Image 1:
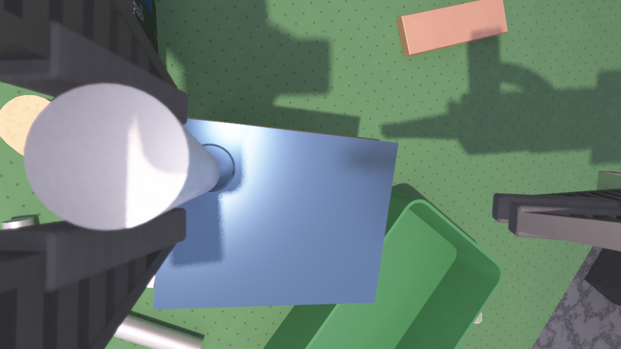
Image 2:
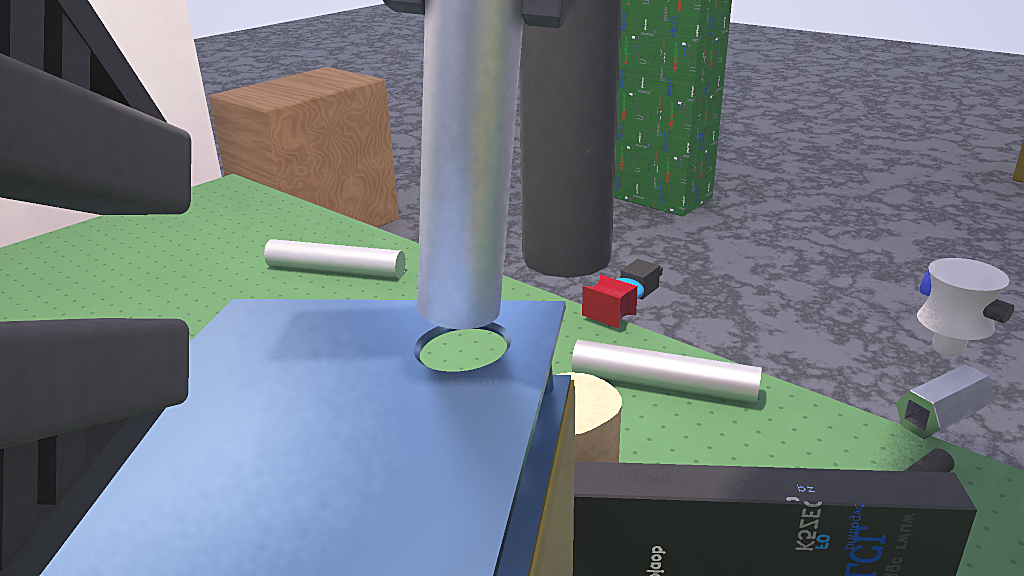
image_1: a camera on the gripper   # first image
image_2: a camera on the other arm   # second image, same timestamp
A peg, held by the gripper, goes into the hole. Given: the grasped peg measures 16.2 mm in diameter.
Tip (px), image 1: (197, 172)
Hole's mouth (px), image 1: (210, 168)
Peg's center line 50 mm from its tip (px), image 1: (169, 167)
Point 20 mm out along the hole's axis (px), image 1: (205, 176)
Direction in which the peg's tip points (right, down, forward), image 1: [-0.24, 0.01, 0.97]
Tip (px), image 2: (458, 307)
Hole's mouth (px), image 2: (462, 344)
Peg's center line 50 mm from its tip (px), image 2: (472, 48)
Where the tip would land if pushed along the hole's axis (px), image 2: (462, 333)
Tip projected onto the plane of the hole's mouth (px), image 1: (198, 169)
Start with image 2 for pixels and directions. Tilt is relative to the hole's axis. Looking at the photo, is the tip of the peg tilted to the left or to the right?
To the left.
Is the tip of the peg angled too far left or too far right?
Too far left
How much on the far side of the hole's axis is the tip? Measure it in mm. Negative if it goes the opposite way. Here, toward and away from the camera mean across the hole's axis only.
4
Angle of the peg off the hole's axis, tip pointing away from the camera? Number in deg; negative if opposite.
2
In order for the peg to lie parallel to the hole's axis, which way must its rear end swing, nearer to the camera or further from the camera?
Further
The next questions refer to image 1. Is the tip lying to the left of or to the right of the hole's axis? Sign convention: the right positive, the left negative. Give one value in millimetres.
-4
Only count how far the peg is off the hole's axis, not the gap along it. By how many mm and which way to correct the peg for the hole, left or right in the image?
4 mm right
